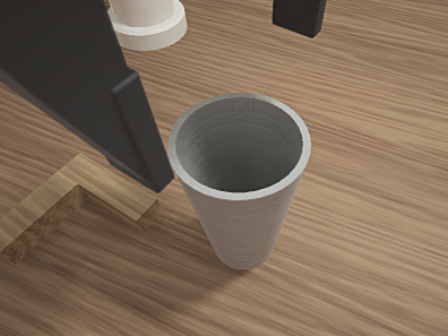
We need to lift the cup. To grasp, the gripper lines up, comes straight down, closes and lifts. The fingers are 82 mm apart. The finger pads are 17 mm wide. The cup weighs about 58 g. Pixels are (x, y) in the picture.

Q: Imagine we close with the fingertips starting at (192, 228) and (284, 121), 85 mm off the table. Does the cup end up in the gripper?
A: Yes
